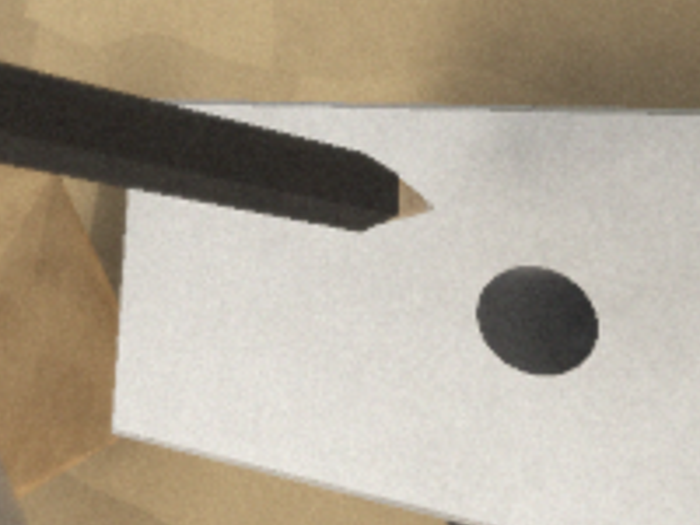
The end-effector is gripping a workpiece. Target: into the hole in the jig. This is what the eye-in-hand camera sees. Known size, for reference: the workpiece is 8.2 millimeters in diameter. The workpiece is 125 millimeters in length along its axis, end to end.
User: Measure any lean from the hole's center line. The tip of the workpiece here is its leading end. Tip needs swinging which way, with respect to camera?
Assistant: Away from the camera.

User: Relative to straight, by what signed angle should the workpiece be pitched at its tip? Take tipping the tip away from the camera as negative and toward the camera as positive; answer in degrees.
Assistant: -2°

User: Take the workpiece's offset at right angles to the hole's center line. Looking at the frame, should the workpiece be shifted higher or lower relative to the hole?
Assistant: Lower

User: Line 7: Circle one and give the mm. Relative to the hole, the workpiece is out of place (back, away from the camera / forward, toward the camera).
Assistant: Back, away from the camera, 8.7 mm

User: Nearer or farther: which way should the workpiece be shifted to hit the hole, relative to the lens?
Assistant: Nearer

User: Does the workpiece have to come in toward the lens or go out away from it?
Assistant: in
